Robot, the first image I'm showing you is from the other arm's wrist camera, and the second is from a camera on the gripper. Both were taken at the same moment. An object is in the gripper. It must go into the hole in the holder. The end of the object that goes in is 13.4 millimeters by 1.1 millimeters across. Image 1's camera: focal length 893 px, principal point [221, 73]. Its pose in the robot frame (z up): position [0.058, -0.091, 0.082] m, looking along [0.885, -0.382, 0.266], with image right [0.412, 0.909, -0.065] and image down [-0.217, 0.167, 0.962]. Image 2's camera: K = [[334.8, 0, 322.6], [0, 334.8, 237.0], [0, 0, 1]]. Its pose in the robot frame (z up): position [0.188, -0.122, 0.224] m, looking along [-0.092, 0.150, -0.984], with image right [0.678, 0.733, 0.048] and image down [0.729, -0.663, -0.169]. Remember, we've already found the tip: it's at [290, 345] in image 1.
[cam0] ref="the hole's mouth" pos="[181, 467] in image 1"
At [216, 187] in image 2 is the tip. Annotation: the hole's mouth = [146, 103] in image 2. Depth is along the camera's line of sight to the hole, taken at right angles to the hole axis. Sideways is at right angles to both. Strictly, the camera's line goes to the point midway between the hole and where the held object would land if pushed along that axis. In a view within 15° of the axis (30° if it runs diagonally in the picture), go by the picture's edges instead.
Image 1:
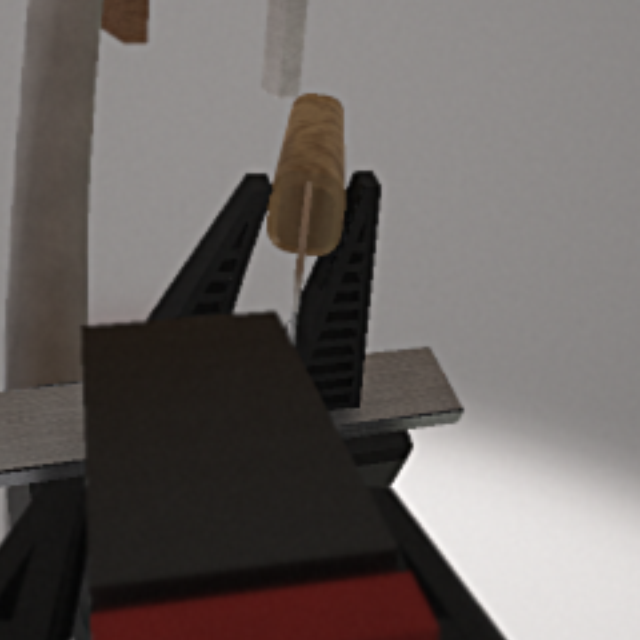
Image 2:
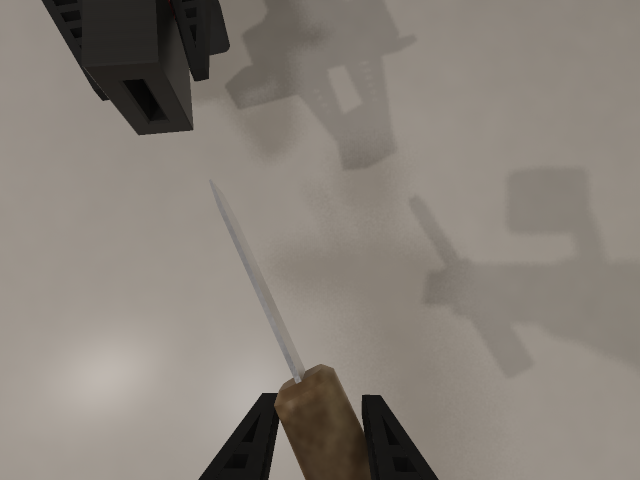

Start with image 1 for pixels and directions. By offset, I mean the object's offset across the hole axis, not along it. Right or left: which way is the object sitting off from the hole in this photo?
right
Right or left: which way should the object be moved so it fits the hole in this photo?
left
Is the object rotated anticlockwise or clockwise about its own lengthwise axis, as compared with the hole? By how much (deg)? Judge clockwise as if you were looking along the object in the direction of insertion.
anticlockwise, 6°
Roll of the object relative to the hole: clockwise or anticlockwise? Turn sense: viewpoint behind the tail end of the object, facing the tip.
anticlockwise
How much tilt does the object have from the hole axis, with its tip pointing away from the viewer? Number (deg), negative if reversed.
-6
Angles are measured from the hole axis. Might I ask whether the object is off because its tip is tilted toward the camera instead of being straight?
Yes
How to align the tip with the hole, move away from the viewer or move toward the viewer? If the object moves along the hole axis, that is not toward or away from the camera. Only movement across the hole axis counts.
toward
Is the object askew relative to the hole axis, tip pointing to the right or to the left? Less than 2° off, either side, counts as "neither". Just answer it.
left
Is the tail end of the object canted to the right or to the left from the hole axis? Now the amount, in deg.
right, 16°
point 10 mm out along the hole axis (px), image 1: [168, 406]
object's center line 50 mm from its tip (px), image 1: [305, 214]
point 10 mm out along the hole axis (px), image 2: [147, 136]
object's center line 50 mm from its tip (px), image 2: [304, 383]
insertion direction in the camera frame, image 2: [-0.16, -0.96, 0.24]
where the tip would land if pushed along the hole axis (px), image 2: [207, 86]
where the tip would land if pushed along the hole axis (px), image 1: [365, 496]
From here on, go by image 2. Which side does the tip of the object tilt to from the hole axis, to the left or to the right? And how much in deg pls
left, 16°
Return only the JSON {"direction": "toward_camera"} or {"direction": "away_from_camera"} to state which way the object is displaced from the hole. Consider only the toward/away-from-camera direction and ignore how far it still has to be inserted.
{"direction": "toward_camera"}
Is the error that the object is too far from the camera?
No
